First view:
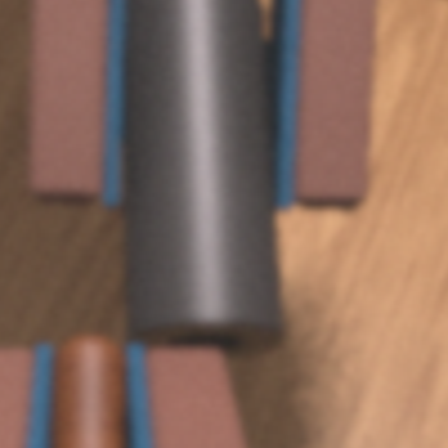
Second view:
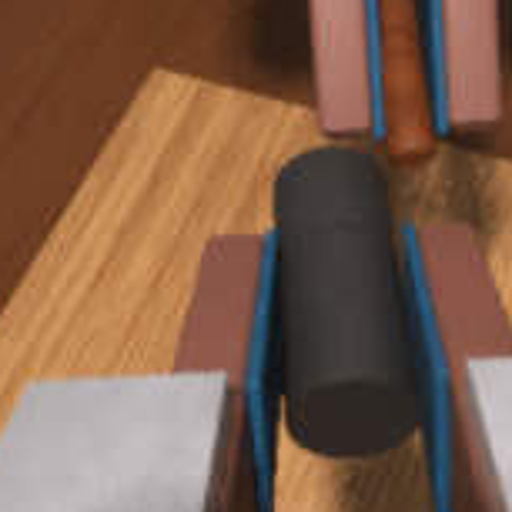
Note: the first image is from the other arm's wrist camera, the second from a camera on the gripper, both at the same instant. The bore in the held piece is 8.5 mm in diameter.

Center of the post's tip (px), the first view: [89, 345]
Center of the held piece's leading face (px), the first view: [205, 343]
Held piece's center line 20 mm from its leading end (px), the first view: [197, 171]
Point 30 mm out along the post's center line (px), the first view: [89, 108]
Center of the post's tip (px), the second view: [411, 160]
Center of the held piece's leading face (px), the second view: [329, 187]
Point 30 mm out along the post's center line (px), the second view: [436, 338]
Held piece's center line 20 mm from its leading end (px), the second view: [340, 288]
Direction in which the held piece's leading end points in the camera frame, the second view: [-0.08, -0.68, 0.73]
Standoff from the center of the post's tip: 2 mm
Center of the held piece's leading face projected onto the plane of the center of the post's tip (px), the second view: [329, 178]
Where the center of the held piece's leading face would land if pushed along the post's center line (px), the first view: [205, 357]

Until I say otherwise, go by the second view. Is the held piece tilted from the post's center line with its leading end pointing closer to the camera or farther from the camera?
Farther

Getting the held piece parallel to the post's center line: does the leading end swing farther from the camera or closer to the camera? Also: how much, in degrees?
10 deg closer

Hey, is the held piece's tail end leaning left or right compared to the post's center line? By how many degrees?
2 deg right

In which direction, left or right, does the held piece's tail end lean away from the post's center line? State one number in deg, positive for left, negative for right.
-2

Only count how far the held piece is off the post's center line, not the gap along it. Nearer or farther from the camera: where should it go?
nearer
